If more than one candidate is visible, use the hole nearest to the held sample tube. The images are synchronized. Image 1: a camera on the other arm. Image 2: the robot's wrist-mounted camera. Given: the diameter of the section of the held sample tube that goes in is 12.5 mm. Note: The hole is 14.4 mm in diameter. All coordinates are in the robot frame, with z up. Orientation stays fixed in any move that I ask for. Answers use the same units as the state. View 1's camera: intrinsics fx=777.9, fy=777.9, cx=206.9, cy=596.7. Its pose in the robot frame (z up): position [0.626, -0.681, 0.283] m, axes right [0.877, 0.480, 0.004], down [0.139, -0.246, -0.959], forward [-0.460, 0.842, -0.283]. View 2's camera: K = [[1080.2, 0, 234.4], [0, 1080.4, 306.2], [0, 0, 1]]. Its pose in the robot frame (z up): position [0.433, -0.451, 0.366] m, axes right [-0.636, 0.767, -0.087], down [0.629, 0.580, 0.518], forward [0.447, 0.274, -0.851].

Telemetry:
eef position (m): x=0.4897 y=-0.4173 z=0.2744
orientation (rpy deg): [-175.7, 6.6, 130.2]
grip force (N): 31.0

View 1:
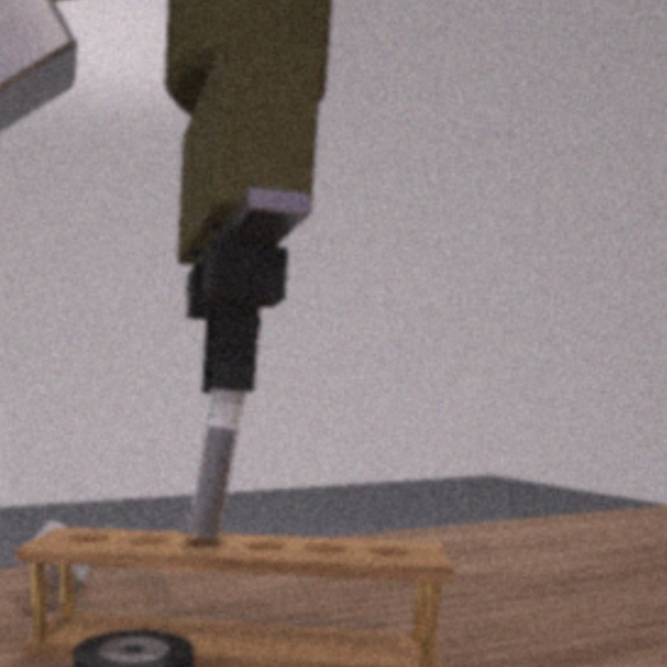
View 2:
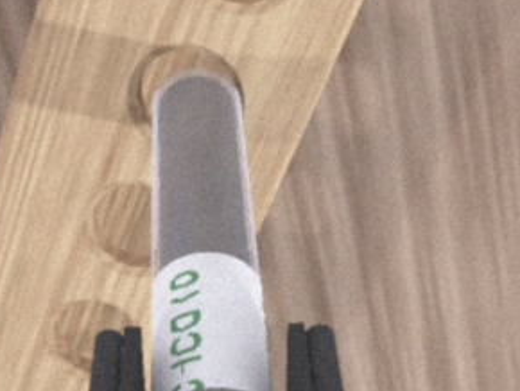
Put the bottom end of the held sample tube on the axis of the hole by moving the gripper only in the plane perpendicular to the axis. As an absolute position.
x=0.4911 y=-0.4184 z=0.2744
